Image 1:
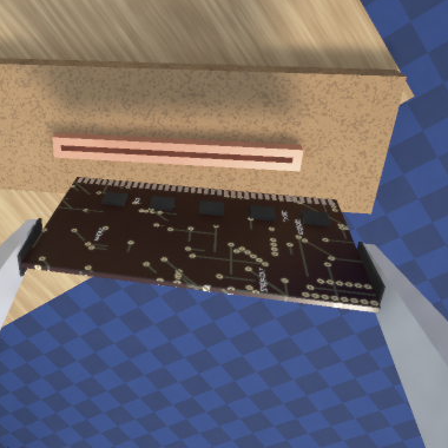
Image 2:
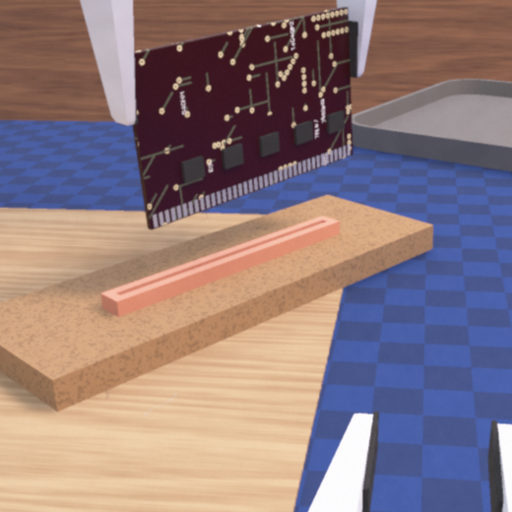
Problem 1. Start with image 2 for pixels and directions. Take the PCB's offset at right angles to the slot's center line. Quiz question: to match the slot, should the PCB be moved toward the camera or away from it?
Toward it
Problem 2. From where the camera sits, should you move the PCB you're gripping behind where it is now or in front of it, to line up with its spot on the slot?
In front
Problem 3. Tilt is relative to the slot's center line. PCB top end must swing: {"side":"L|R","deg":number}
{"side":"R","deg":2}
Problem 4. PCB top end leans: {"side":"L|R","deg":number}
{"side":"L","deg":2}
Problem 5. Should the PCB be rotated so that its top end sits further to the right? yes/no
yes
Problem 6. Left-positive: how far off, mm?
-9.4 mm
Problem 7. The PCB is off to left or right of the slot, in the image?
Right
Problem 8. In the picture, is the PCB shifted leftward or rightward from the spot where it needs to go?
It's shifted rightward.
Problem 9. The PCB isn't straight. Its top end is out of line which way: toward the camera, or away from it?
toward
